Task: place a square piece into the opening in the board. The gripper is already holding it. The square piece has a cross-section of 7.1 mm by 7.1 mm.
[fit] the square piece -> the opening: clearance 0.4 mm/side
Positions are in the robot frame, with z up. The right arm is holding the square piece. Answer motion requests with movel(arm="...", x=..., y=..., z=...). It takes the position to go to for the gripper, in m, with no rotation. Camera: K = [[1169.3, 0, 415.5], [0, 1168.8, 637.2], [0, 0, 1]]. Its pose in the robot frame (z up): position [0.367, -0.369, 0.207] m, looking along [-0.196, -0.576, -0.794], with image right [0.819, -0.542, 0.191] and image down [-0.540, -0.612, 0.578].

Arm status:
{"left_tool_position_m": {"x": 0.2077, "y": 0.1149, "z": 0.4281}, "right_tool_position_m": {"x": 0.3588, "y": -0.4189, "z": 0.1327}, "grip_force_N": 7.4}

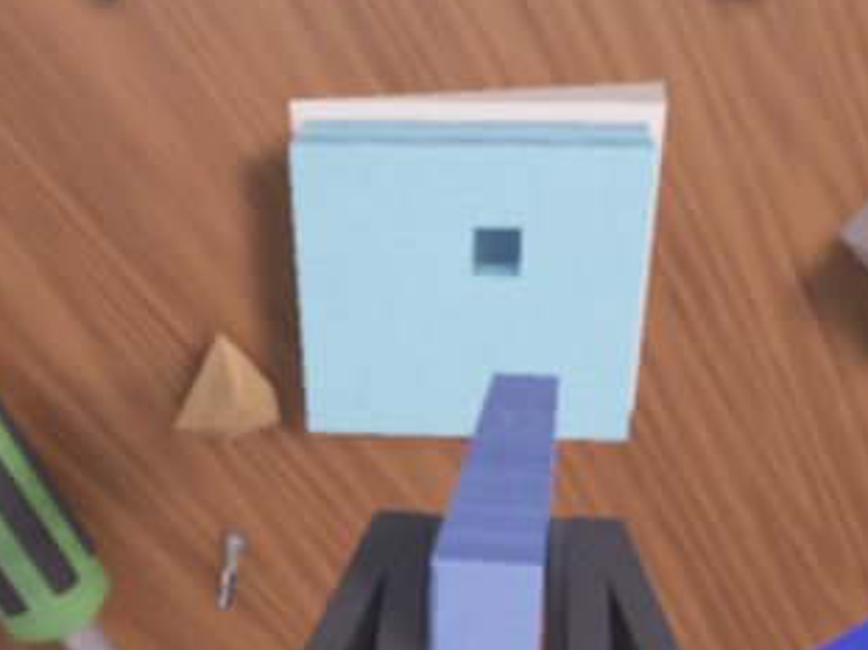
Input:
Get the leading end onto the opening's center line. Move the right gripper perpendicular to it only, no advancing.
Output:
movel(arm="right", x=0.3522, y=-0.4216, z=0.1316)
